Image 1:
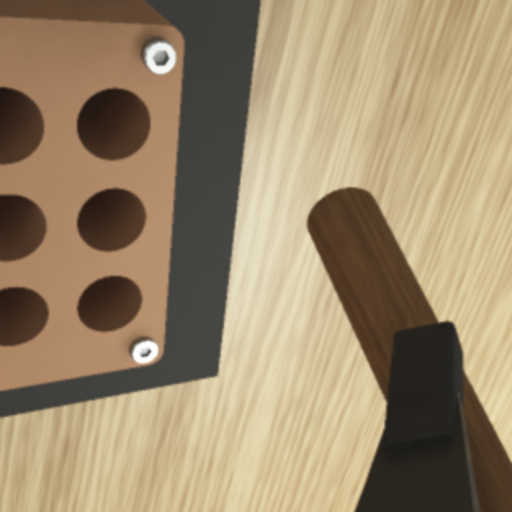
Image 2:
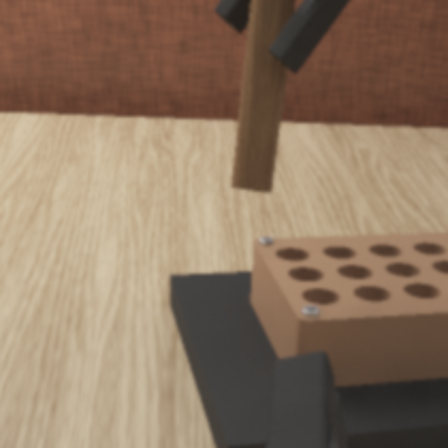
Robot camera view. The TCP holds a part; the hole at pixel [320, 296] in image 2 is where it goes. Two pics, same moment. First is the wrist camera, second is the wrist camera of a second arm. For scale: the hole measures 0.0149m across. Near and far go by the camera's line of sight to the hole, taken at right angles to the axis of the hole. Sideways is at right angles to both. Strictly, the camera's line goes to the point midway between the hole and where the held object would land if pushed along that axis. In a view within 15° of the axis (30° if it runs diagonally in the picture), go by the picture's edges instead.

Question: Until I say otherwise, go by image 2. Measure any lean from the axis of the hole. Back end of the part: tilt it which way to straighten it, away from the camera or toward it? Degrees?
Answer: Toward the camera, 16°
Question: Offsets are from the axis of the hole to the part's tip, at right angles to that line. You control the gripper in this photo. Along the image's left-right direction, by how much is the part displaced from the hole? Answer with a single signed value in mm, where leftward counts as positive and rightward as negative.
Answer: +27.6 mm
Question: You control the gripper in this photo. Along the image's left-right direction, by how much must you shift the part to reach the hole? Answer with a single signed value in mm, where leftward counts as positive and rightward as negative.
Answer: -27.6 mm
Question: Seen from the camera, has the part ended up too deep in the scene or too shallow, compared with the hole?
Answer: Too shallow
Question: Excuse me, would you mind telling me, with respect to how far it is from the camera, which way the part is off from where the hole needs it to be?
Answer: Too near the camera
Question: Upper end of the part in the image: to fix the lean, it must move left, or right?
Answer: left
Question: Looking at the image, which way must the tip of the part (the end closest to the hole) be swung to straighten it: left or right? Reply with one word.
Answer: right
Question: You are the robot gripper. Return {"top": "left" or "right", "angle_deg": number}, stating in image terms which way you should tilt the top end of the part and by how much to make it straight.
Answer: {"top": "left", "angle_deg": 4}
